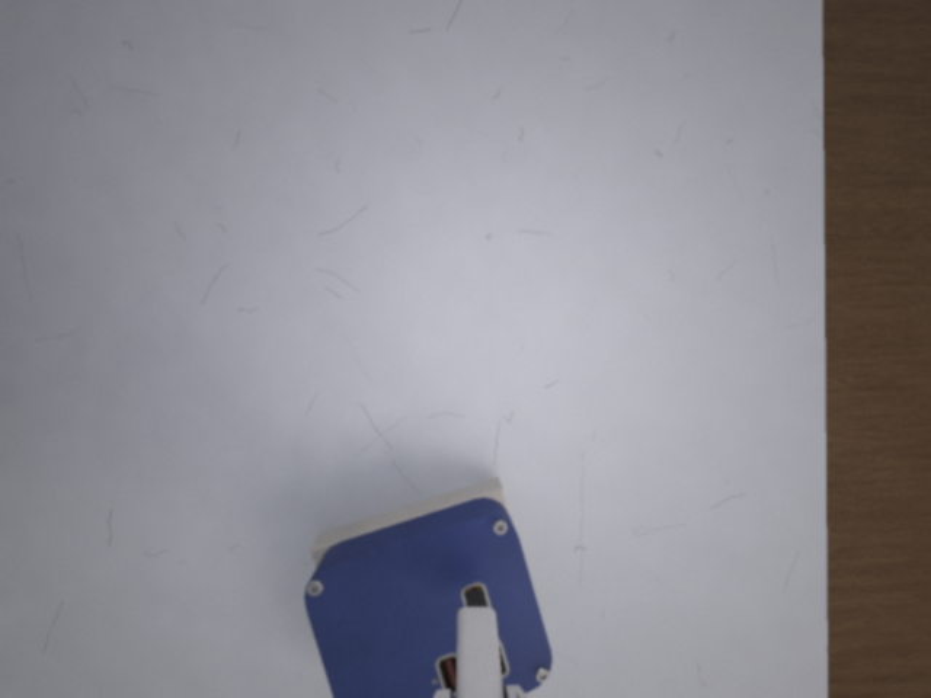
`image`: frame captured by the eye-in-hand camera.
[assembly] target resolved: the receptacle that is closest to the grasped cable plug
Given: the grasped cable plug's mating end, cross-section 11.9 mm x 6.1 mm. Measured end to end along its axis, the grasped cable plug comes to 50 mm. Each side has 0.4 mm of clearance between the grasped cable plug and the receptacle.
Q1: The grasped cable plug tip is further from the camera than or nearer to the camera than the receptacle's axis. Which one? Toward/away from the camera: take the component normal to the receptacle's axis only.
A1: Nearer
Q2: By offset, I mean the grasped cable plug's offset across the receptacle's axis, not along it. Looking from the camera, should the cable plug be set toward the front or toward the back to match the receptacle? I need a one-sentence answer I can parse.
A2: It should be set toward the back.
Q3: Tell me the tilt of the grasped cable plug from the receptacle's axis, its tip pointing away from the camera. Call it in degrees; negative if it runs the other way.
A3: -8
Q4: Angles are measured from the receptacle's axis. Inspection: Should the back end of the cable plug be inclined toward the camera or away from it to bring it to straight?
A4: The back end should be inclined 8° toward the camera.
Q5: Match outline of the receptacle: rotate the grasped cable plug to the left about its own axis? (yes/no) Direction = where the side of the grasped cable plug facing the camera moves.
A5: Yes
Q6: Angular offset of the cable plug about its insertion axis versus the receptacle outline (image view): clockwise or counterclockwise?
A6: clockwise
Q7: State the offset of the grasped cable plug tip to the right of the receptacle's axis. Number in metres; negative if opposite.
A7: -0.0007
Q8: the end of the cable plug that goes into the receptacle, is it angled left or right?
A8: right
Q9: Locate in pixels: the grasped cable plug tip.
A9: (475, 605)
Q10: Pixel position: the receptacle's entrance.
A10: (477, 604)
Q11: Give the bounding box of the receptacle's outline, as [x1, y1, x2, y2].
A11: [463, 584, 491, 623]
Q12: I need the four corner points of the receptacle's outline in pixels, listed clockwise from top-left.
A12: (463, 590), (481, 584), (491, 617), (472, 623)
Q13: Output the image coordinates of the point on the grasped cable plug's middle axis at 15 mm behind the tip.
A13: (477, 649)
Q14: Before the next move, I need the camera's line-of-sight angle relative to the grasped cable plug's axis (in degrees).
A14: 44 degrees
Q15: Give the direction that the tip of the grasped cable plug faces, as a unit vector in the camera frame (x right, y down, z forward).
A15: [-0.01, -0.16, 0.99]
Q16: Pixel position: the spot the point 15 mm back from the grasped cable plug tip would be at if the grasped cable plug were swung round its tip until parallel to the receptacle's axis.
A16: (480, 642)
